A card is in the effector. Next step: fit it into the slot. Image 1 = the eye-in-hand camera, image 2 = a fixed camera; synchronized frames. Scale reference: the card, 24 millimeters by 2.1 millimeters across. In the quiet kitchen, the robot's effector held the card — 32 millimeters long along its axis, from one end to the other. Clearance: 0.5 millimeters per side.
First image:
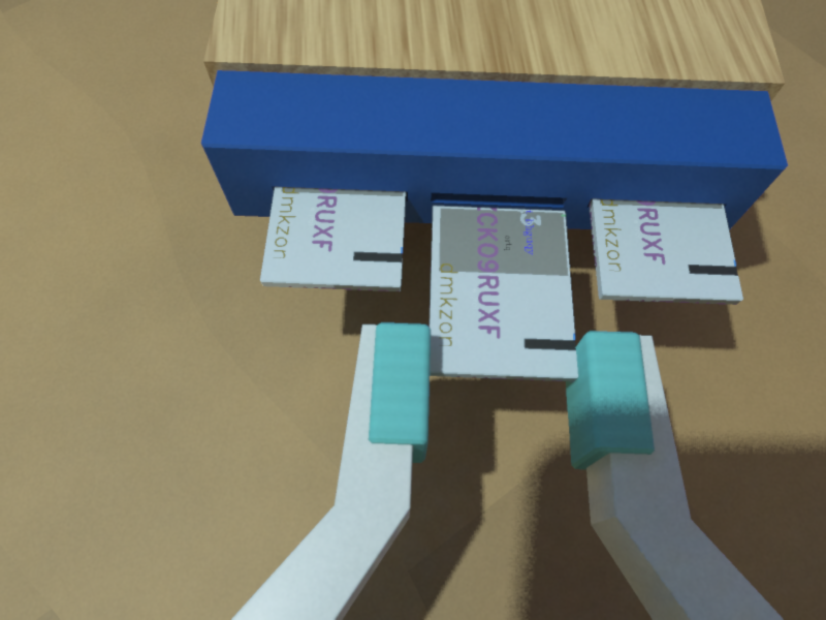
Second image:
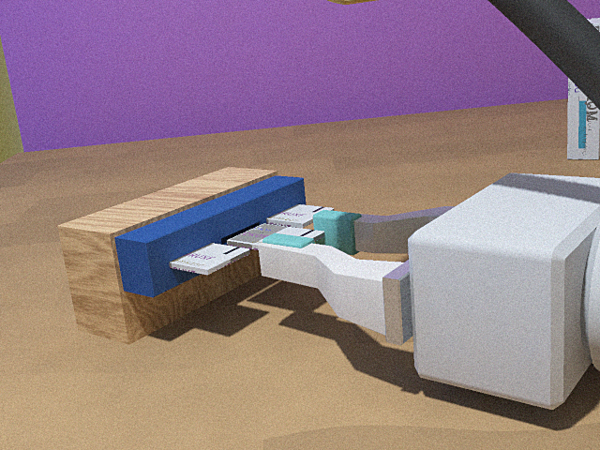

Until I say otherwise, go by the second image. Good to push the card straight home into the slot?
Yes. It's lined up and straight, so push it straight in.
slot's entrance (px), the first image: (498, 200)
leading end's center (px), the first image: (498, 211)
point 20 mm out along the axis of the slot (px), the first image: (500, 297)
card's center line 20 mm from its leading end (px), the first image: (500, 309)
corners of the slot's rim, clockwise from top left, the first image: (431, 192), (567, 197), (563, 207), (430, 202)
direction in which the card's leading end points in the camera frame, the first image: [0.04, -0.91, 0.42]
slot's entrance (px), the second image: (241, 233)
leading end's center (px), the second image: (245, 234)
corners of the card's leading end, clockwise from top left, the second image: (226, 240), (263, 223), (264, 228), (226, 245)
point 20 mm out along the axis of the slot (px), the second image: (279, 238)
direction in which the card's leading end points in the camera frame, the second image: [-0.80, -0.10, 0.59]
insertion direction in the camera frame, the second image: [-0.80, -0.10, 0.59]
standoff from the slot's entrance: 2 mm
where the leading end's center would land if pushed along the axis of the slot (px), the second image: (241, 233)
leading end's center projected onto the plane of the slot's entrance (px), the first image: (497, 200)
